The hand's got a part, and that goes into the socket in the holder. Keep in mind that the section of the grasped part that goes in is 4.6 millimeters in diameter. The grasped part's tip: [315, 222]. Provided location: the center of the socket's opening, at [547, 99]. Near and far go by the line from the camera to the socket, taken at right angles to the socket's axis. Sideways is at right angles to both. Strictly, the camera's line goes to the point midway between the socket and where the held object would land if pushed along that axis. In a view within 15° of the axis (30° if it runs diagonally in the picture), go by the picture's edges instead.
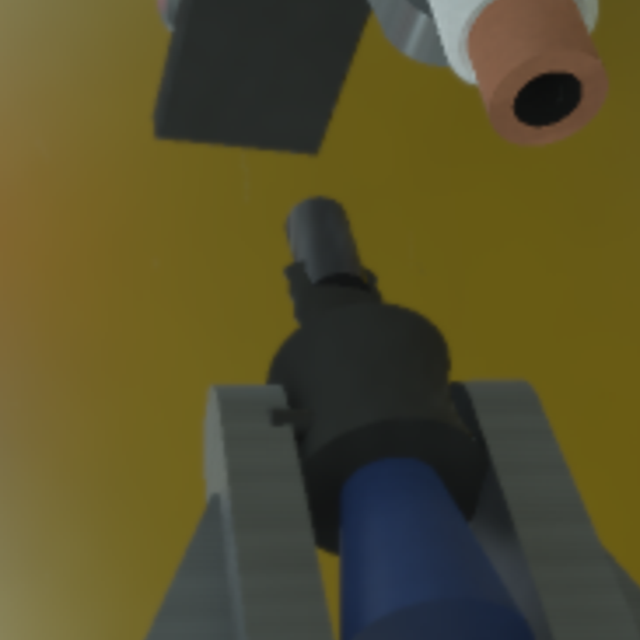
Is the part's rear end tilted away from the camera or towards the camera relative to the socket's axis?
Towards

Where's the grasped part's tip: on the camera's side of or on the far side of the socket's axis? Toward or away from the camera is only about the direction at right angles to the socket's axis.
Far side

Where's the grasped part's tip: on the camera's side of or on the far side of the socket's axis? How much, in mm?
0.8 mm to the far side
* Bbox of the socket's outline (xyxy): [513, 70, 583, 126]
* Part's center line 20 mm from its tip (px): [363, 397]
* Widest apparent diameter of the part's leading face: 63 px
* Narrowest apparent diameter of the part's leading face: 51 px
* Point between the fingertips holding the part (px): [356, 401]
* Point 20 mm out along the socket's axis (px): [624, 302]
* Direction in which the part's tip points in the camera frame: [-0.04, -0.69, 0.72]
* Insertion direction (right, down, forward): [-0.05, -0.80, 0.60]
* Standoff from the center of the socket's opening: 3.8 mm
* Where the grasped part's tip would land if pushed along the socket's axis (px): [309, 187]
